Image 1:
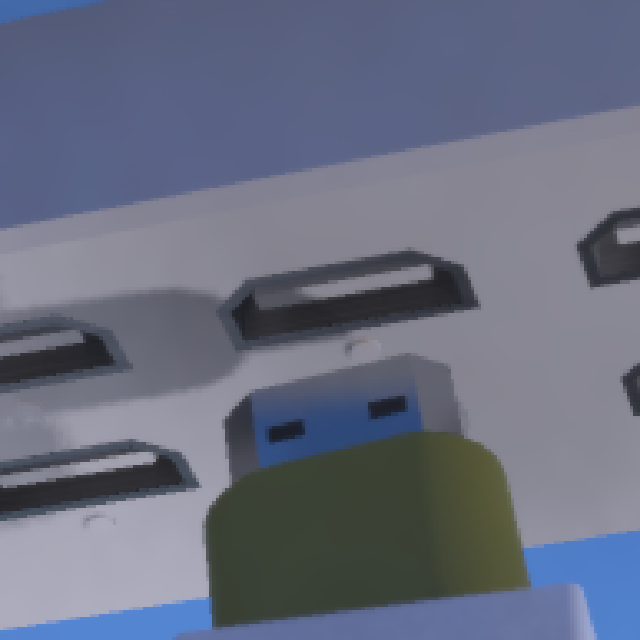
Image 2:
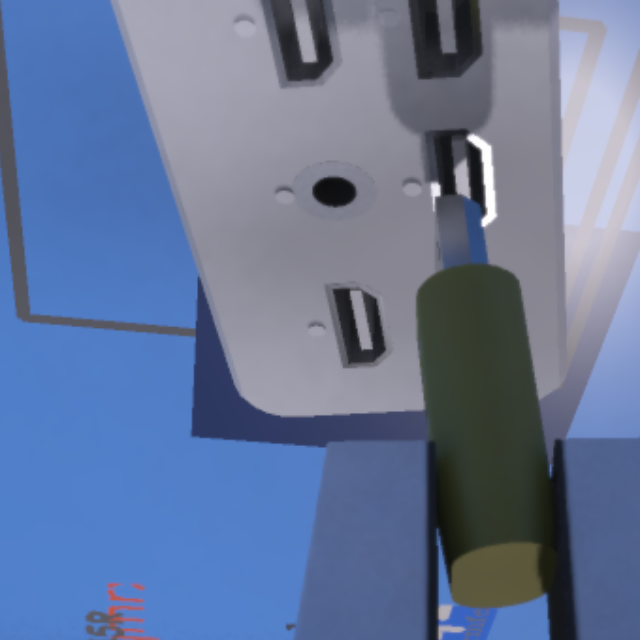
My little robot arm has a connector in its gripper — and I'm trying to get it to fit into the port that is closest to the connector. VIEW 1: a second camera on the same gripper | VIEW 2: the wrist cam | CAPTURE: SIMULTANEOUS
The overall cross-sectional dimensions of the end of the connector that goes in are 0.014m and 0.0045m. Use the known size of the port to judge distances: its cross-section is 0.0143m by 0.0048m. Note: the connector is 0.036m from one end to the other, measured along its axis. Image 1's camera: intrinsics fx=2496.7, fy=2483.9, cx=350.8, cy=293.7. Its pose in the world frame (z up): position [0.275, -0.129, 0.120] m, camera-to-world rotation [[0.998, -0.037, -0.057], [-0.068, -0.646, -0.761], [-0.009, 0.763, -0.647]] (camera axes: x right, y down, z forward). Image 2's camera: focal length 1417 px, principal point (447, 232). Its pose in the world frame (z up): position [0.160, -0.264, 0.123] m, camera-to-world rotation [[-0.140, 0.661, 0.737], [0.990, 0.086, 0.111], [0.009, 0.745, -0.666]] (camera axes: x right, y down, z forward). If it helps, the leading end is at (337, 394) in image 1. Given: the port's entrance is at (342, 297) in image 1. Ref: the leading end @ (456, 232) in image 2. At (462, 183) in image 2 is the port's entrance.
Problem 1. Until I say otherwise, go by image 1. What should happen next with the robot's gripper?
Tilt the connector's rear end 7° to the left and 7° away from the viewer, pivoting on its leading end. Turn it 4° anticlockwise, as seen from its rear end. Move the connector 0.7 mm toward the viewer. Then slide it straight in.
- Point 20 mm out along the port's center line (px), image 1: (338, 564)
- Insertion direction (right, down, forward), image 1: [0.01, -0.76, 0.65]
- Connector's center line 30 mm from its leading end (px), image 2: (494, 510)
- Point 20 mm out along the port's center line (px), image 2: (465, 335)
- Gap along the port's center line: 7.1 mm
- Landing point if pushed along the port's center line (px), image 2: (455, 181)
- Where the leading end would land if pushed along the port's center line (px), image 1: (338, 304)
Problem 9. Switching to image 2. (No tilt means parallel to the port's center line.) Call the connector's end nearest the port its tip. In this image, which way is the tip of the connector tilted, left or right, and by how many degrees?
Left, 6 degrees
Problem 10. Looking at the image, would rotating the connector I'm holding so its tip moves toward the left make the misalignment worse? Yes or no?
Yes
